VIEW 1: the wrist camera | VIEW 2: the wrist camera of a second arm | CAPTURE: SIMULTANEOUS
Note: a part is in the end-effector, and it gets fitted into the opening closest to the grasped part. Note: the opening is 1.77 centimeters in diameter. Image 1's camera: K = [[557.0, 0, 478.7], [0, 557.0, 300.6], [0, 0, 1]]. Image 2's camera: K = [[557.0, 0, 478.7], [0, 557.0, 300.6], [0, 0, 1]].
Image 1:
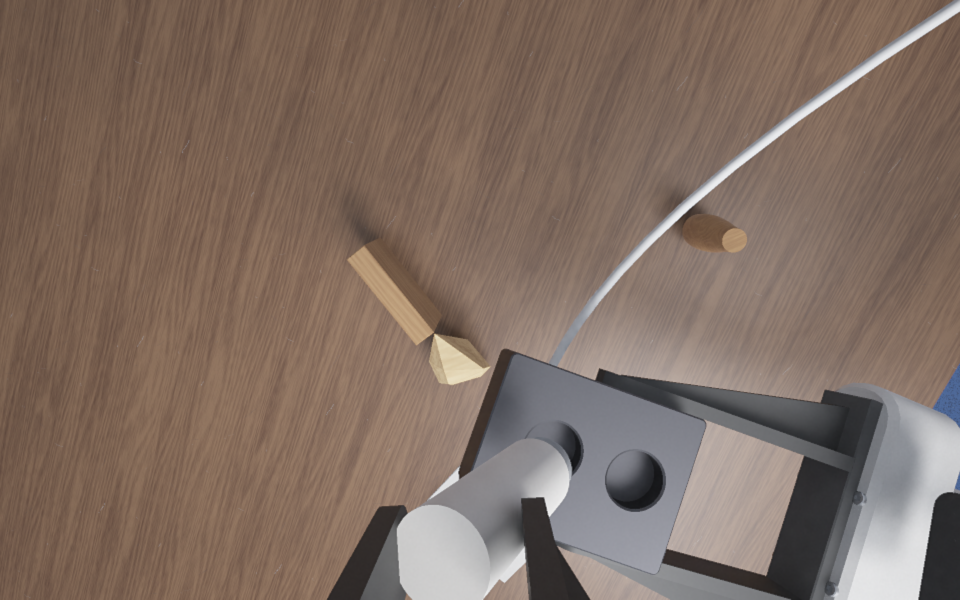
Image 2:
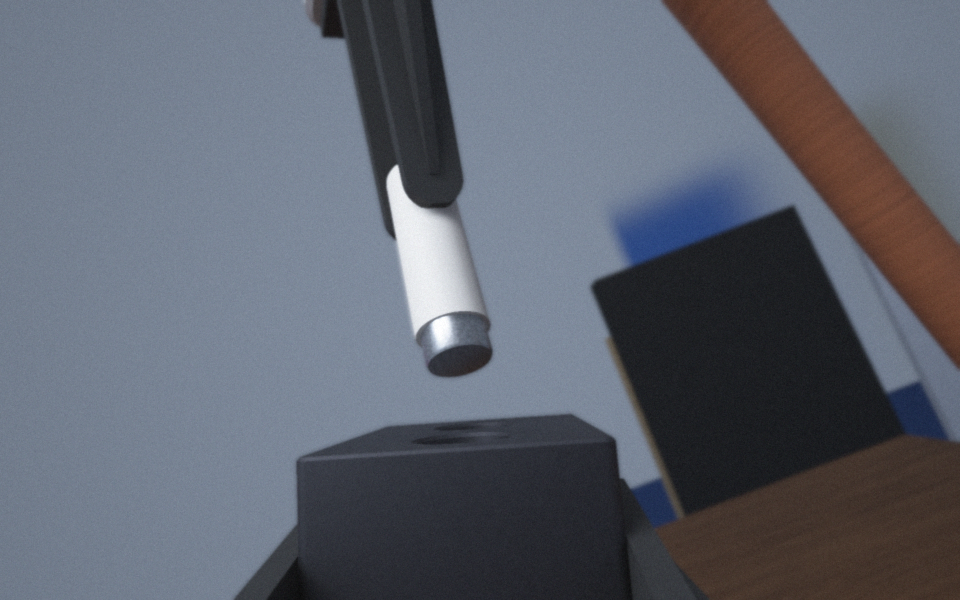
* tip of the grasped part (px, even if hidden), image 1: x=542, y=466
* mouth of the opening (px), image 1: x=552, y=451
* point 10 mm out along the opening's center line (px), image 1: x=559, y=458
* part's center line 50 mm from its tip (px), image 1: x=468, y=534
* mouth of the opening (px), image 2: x=474, y=425
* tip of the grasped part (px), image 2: x=460, y=361
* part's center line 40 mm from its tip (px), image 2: x=431, y=236
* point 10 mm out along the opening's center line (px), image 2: x=471, y=381
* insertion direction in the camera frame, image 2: [0.07, 0.99, -0.15]
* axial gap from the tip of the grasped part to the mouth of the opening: 0.0149 m
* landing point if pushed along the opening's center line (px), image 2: x=464, y=424
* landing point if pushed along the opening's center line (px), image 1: x=534, y=454

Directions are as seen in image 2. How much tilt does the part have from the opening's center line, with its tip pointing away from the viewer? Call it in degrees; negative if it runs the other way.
-25

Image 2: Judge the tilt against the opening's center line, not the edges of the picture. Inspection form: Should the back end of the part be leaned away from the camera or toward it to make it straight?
The back end should be leaned 25° toward the camera.

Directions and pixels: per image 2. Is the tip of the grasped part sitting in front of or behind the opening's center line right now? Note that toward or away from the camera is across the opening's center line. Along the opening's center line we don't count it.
behind

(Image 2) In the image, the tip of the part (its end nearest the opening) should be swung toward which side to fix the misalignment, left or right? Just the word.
left

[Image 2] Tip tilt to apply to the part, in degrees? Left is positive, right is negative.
+9°
